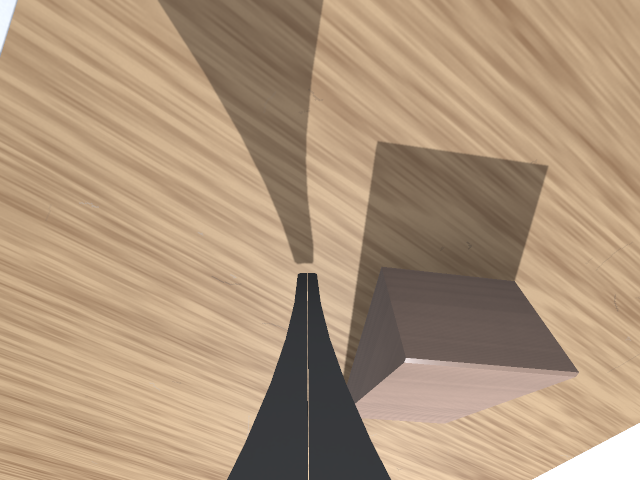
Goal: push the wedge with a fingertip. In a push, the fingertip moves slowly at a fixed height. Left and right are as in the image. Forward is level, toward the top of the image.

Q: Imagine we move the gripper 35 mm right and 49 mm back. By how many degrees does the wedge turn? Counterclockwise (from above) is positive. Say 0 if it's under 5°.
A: 20
